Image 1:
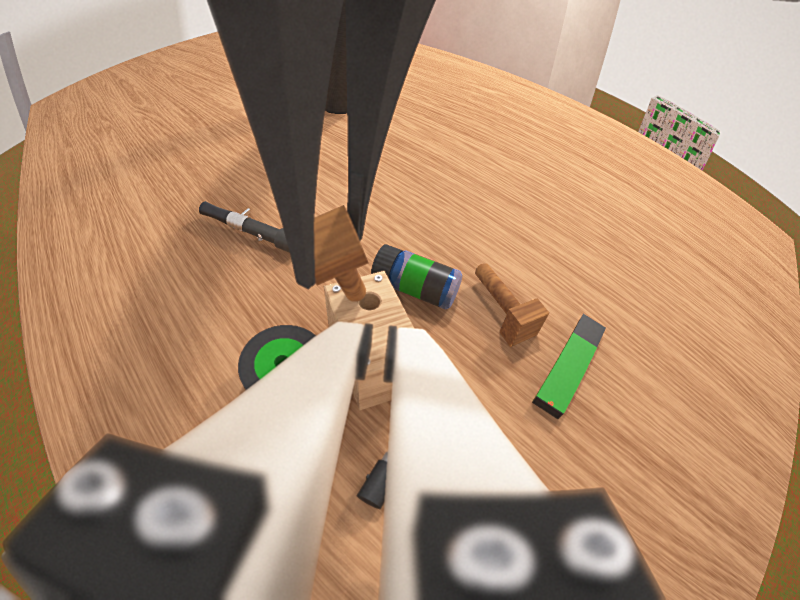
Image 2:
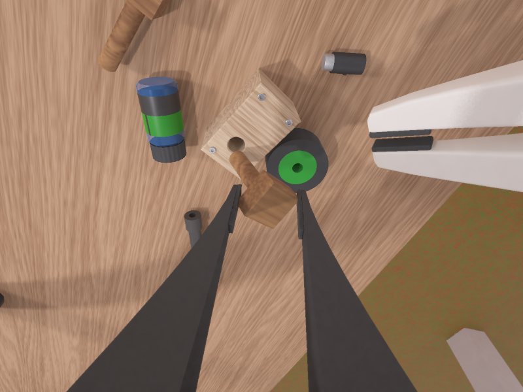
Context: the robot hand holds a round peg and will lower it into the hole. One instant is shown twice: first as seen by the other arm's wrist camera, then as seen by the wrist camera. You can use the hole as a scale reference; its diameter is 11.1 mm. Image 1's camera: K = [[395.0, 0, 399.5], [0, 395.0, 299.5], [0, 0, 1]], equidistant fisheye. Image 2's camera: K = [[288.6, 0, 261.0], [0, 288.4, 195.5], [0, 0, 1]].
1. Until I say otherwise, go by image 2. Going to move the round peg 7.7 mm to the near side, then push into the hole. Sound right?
No. Tilt the round peg's tail end 21 deg left, pivoting on its tip. Then make that move, and slide it straight in.
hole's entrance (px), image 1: (369, 300)
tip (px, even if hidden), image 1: (356, 292)
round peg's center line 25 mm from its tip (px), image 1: (344, 271)
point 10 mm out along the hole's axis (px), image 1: (369, 287)
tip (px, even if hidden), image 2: (236, 157)
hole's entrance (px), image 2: (236, 145)
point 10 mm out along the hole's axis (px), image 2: (236, 152)
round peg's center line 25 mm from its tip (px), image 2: (250, 176)
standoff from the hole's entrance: 1.6 mm
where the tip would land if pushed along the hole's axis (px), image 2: (236, 156)
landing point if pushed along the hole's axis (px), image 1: (356, 294)
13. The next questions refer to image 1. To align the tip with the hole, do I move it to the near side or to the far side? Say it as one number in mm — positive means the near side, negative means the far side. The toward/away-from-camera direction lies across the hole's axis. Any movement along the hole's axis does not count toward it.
4.1
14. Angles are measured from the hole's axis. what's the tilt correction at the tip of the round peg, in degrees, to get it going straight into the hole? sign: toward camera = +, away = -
+18°
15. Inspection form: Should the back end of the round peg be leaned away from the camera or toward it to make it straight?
The back end should be leaned 18° away from the camera.
